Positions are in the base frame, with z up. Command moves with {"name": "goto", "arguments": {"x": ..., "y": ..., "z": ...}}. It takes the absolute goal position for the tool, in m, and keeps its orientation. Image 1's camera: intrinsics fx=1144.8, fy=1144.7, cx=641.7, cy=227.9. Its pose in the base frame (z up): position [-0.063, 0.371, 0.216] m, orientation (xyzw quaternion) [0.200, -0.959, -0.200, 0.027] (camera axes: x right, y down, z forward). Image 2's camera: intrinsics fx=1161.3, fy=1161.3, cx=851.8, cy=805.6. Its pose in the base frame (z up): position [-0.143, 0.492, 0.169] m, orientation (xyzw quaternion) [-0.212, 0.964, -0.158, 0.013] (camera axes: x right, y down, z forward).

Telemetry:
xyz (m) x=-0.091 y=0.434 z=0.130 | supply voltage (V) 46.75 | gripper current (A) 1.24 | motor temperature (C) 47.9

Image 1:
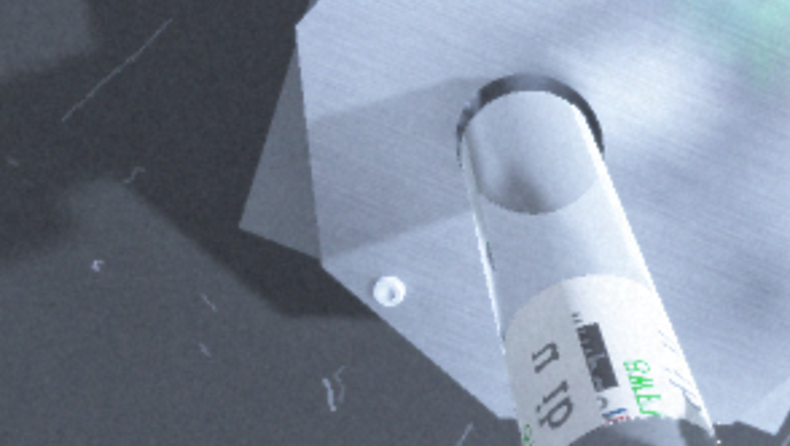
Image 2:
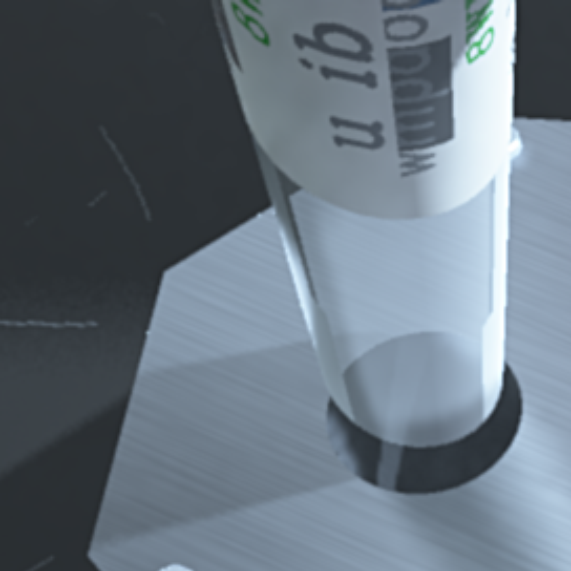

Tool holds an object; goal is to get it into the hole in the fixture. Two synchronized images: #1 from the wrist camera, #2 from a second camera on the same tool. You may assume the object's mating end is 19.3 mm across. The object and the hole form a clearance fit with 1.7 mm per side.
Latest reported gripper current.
1.24 A

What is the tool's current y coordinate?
0.434

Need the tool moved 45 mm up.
{"name": "goto", "arguments": {"x": -0.091, "y": 0.434, "z": 0.175}}

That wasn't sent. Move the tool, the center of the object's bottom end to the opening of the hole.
{"name": "goto", "arguments": {"x": -0.092, "y": 0.436, "z": 0.125}}
